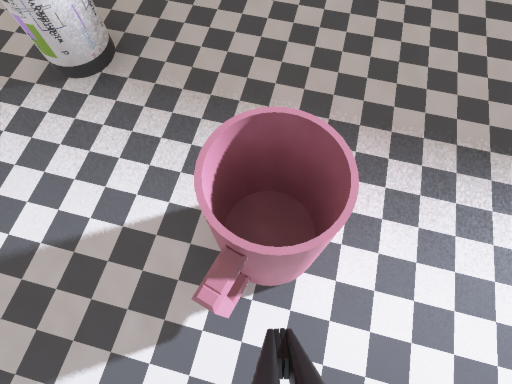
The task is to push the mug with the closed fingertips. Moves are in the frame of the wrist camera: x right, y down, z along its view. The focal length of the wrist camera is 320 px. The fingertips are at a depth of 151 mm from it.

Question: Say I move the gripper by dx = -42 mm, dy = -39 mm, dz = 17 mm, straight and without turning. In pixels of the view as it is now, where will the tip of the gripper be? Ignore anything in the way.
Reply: (197, 248)

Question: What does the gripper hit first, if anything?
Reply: The mug

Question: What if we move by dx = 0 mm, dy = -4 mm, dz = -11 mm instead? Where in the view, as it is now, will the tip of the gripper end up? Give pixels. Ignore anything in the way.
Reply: (281, 339)

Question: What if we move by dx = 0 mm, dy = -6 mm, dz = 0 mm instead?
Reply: (279, 324)
